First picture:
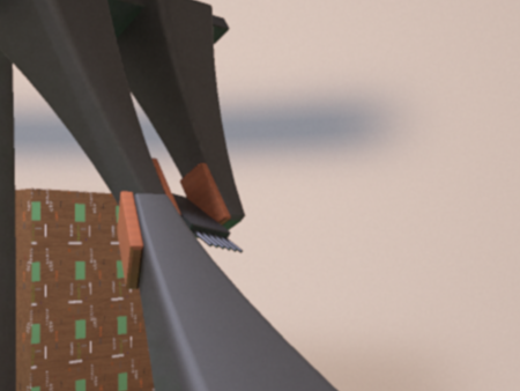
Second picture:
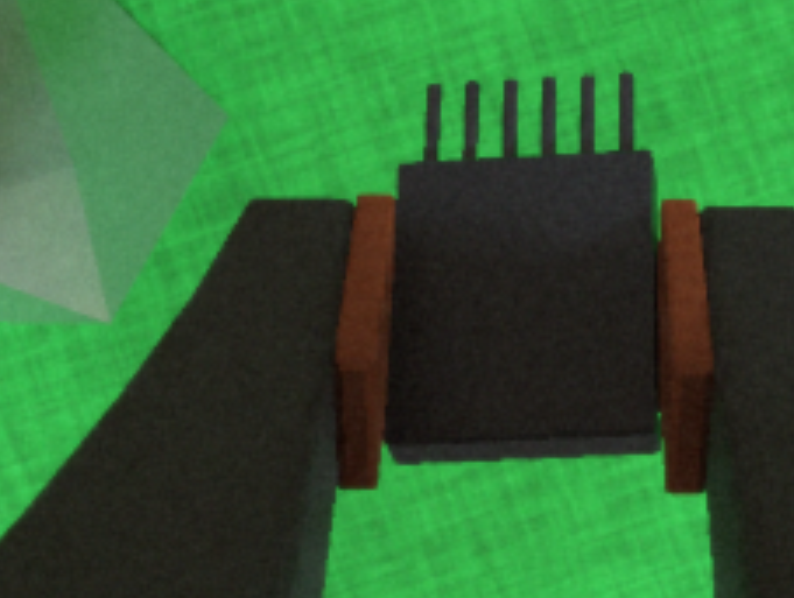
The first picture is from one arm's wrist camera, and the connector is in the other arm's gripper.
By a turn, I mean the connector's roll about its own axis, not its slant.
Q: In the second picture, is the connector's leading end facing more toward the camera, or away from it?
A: away

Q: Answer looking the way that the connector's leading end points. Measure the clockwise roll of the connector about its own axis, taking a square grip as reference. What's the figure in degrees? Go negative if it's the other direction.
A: -9

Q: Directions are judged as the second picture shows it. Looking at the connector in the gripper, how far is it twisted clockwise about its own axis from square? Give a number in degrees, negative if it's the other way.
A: -9

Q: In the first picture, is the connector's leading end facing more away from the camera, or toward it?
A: toward

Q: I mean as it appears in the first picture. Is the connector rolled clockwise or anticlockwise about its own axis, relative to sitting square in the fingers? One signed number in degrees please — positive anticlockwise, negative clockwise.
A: -9
